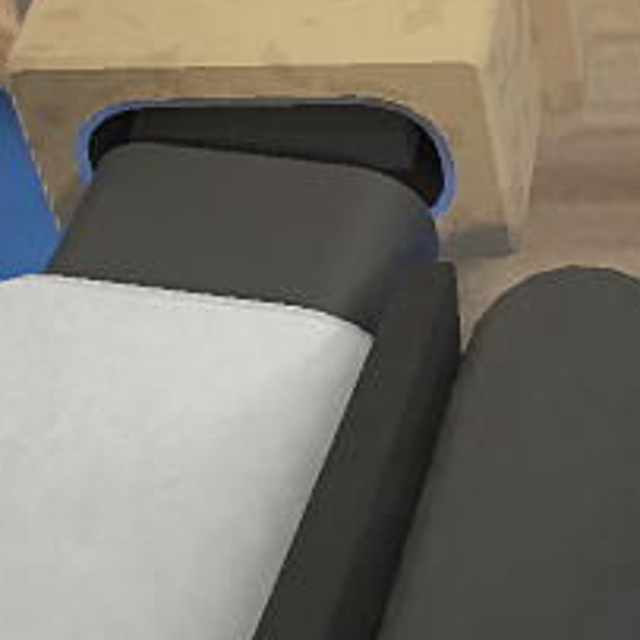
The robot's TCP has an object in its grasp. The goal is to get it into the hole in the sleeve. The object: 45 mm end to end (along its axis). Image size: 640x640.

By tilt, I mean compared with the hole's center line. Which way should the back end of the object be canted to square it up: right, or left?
It should be canted right.

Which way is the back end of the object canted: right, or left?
It's canted left.

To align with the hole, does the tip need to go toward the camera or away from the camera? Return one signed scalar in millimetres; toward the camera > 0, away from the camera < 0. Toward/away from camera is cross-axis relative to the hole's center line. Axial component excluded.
+0.7

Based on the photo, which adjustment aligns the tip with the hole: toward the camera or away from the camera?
toward

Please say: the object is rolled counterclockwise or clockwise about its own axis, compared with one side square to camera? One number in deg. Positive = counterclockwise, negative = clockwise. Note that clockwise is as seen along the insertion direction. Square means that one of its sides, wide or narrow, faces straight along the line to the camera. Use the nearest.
+26

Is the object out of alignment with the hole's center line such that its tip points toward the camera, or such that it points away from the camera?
toward

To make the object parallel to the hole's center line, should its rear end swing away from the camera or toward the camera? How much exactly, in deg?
toward, 7 degrees
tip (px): (270,205)
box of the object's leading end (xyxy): [102, 138, 439, 270]
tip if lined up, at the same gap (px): (259,191)
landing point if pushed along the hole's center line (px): (277,180)
